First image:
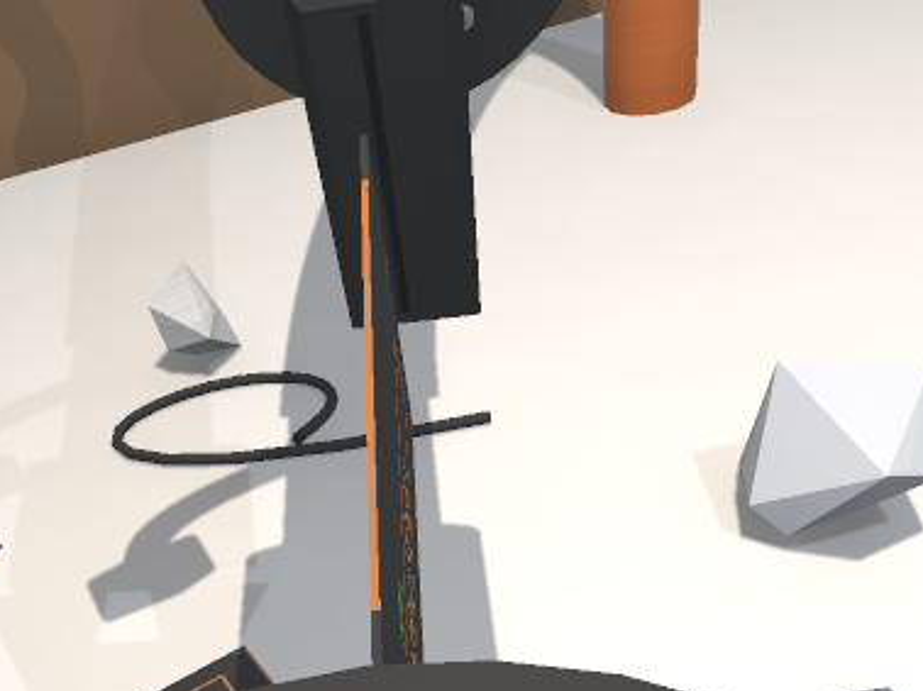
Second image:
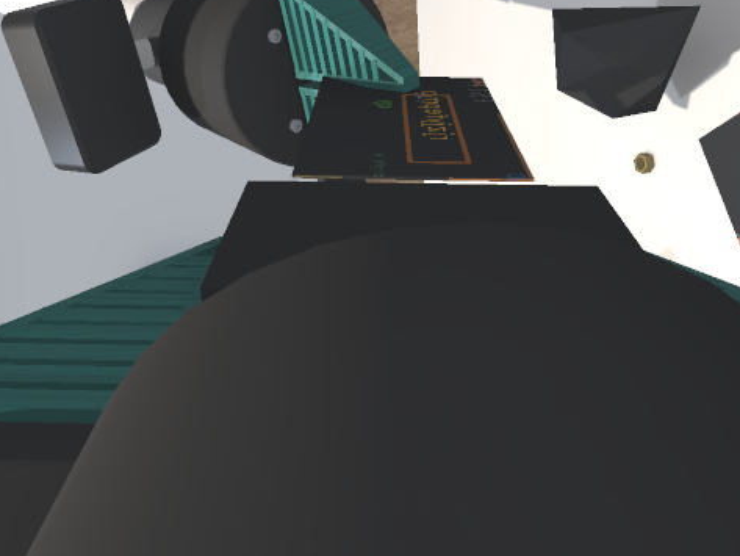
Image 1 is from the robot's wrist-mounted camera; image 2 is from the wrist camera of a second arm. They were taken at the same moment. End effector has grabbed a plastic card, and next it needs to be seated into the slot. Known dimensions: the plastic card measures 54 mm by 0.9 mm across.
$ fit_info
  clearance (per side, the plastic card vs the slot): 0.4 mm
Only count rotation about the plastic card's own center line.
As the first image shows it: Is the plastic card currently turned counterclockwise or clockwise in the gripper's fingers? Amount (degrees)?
counterclockwise, 10°

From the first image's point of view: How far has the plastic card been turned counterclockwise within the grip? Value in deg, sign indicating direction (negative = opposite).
10

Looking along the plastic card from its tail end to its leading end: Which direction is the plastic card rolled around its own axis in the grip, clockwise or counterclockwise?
counterclockwise

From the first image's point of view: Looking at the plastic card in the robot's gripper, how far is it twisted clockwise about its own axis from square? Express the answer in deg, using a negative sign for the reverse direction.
-10
